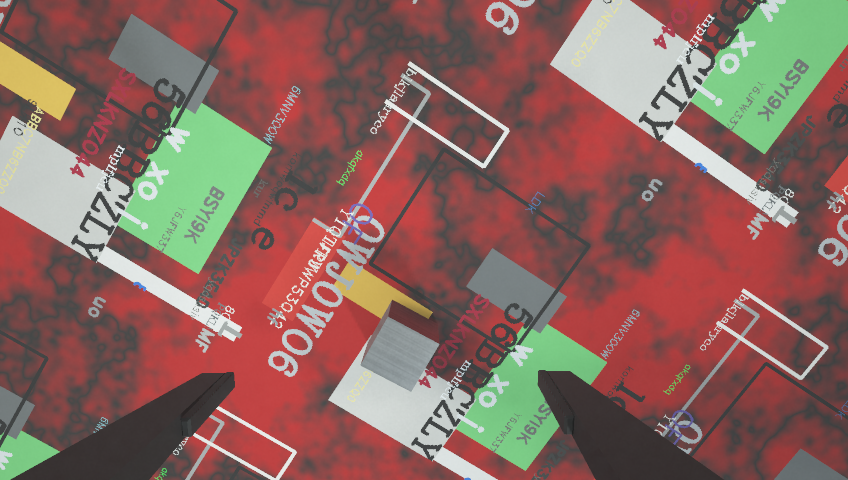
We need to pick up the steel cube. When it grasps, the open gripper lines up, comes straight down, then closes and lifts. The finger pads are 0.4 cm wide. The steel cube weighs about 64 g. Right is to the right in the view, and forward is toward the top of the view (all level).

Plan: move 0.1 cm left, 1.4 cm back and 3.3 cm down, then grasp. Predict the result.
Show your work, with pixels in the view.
Open fingertips: (276, 371) and (507, 370)
Their height above the table: 2.2 cm
Way in: clear.
Between the pads: nothing. They close 0.2 cm short of it.
Answer: The fingers miss it, and close on air.
